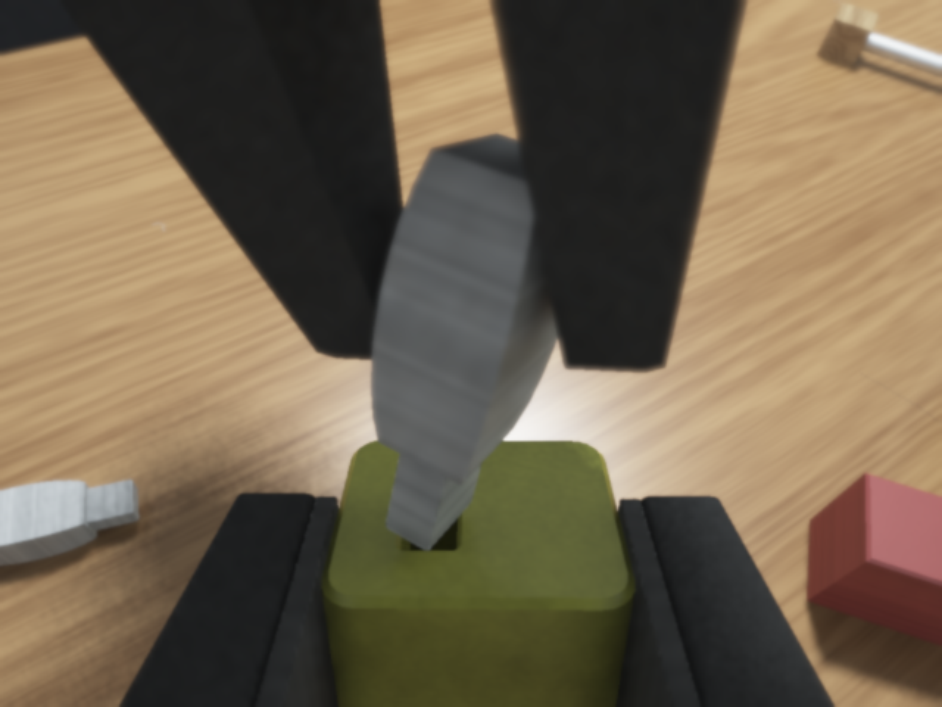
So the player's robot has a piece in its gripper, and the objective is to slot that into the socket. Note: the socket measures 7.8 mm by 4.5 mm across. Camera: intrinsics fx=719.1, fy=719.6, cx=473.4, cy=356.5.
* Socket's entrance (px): [430, 513]
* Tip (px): [429, 515]
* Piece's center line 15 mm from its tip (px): [467, 357]
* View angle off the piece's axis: 48 degrees
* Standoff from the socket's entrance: 1.5 mm
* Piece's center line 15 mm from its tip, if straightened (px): [423, 353]
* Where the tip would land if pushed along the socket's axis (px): [430, 529]
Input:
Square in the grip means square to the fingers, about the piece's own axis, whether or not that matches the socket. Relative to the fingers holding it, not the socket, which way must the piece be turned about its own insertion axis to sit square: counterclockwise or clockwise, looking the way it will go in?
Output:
Counterclockwise
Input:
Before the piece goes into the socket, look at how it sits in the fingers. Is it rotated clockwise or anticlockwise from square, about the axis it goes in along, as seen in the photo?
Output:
It's rotated clockwise from square.
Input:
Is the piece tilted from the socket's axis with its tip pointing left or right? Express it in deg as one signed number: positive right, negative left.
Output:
-12
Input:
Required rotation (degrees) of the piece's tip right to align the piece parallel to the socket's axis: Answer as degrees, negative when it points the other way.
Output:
12
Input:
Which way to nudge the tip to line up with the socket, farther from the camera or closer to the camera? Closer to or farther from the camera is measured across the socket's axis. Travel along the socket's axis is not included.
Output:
Farther
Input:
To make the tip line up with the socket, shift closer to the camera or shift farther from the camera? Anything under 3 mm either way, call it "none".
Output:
none
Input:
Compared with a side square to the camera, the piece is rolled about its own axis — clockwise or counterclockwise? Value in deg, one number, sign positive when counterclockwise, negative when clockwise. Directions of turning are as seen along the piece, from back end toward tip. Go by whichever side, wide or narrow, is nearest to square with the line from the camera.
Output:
-22
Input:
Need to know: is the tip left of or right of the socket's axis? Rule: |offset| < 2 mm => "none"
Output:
none
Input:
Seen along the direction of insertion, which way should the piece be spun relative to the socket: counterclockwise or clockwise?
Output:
It should be spun counterclockwise.
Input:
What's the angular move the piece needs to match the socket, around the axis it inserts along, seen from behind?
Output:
28 degrees counterclockwise
